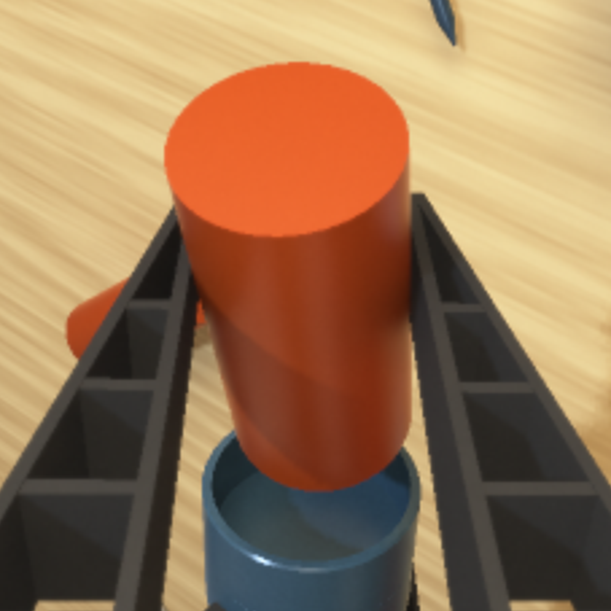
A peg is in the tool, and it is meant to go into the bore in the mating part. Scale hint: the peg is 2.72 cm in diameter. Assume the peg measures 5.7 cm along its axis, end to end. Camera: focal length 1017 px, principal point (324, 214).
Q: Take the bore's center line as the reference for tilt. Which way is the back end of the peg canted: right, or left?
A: It's canted left.
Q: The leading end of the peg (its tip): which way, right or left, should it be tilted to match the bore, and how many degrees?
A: Left, 5°
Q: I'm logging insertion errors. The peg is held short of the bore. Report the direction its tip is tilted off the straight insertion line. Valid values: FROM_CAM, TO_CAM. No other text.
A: FROM_CAM
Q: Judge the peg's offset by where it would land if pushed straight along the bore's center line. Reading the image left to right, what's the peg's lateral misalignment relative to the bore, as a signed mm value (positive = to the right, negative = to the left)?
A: +1 mm
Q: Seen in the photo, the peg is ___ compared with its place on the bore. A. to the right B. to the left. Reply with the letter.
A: A
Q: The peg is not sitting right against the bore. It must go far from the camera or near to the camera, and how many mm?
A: Near to the camera, by 2 mm.
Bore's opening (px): (311, 479)
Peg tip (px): (322, 408)
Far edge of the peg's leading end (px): (323, 334)
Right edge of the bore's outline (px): (410, 484)
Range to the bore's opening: 16.6 cm
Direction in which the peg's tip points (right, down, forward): [0.07, 0.66, 0.75]
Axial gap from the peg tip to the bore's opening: 14 mm
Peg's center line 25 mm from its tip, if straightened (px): (328, 274)
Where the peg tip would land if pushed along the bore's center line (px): (319, 472)
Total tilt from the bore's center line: 18°
